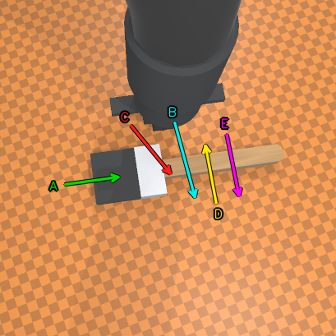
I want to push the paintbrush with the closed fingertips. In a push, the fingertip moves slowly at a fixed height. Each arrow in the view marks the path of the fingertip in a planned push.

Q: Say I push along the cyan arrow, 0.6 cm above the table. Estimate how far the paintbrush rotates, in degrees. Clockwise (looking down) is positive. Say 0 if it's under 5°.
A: 32
